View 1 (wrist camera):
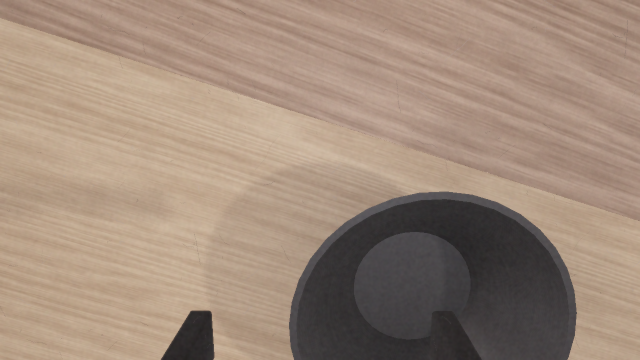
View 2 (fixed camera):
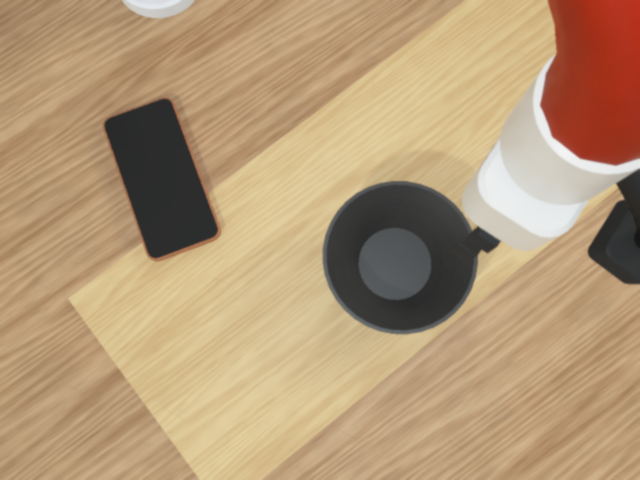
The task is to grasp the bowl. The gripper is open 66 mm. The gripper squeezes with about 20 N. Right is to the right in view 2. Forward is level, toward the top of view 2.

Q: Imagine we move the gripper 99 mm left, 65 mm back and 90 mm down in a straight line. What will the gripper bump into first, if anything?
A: The bowl
